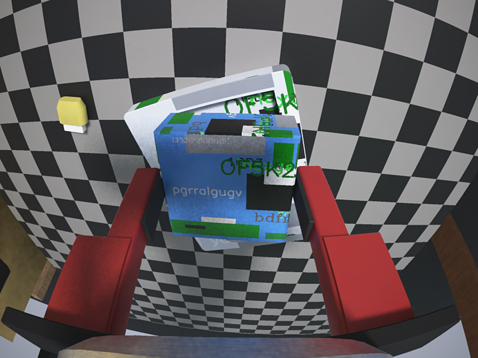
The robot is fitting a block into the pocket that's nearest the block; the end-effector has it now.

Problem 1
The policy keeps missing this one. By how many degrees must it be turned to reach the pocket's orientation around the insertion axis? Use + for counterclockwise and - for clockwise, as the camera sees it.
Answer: 15°
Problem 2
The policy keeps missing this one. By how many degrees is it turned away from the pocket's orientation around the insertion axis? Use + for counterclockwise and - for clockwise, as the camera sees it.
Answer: -15°
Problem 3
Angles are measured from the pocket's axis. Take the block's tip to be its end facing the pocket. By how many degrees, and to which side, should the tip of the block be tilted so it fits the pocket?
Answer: 2° to the left
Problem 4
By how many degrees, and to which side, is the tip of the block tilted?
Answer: 2° to the right
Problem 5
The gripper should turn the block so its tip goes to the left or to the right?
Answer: So the tip goes to the left.
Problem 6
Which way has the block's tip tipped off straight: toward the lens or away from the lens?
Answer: Away from the lens, by 8°.
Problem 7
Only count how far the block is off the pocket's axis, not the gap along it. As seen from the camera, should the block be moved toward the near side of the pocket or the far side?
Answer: far
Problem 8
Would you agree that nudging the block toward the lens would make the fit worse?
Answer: Yes
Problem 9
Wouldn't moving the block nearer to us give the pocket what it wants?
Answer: No
